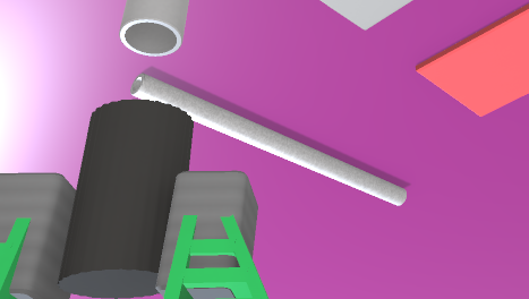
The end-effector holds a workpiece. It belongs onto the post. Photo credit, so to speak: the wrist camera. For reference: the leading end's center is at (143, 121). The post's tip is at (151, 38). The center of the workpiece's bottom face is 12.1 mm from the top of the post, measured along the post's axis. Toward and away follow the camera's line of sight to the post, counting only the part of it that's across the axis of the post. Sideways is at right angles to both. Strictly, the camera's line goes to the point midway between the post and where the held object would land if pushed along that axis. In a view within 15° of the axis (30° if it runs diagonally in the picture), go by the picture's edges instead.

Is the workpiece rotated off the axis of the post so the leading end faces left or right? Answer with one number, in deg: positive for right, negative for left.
-2
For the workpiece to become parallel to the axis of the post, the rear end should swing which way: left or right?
Left
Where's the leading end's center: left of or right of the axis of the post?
Right
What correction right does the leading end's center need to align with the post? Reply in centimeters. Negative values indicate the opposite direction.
-0.13
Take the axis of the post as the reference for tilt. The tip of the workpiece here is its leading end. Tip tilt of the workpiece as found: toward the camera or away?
As found, the tip is tilted 7° toward the camera.
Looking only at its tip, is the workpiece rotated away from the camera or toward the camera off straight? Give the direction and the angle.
Toward the camera, 7°
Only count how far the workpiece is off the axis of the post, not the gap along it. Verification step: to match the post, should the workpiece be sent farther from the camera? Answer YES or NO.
NO
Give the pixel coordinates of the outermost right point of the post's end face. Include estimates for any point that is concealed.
(182, 43)
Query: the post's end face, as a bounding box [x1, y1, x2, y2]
[119, 18, 182, 57]
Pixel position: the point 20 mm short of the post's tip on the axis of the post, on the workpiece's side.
(132, 135)
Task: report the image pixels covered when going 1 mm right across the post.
6.1
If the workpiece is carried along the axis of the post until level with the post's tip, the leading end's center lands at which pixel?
(153, 66)
